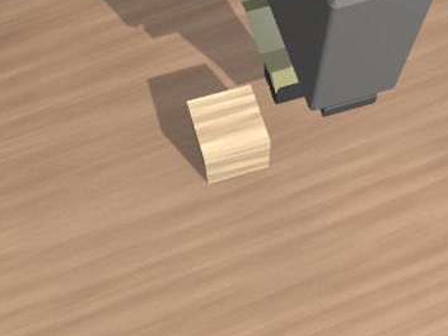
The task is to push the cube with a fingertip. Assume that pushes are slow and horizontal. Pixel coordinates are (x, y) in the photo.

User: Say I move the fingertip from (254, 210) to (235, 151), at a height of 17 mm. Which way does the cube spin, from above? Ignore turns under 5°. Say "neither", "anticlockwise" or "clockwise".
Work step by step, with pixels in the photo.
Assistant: In the photo, it goes mostly up.
The center of mass is at (228, 135).
The push's line passes through the center of mass.
Pushing up, through the center of mass, slides it with almost no turn.
Answer: neither
